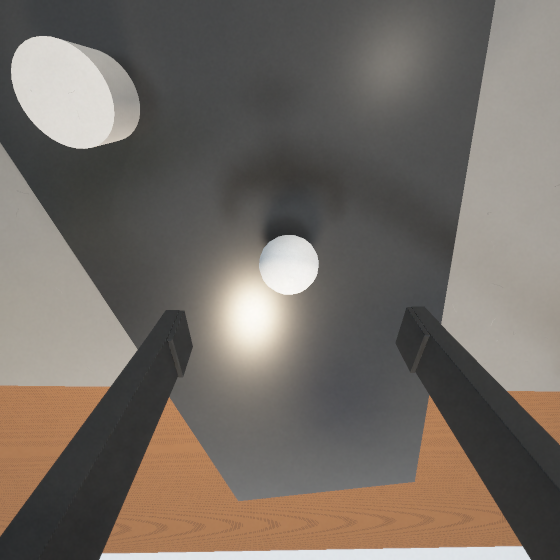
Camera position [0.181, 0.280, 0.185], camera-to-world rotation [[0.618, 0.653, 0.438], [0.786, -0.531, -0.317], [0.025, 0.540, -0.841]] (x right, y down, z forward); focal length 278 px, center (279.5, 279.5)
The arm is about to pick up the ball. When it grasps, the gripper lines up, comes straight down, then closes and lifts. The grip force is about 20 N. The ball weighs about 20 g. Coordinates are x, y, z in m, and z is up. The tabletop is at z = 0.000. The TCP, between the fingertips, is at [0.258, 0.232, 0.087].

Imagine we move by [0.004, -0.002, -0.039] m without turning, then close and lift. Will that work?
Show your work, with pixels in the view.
Open fingertips: [208, 289] and [375, 287]
Their height above the table: 0.048 m
Way in: clear.
Between the pads: nothing. They close 0.007 m short of it.
Answer: No

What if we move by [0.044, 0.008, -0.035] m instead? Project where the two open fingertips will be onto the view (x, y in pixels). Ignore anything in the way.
[263, 324] and [419, 321]

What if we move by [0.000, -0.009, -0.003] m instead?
[177, 333] and [380, 330]
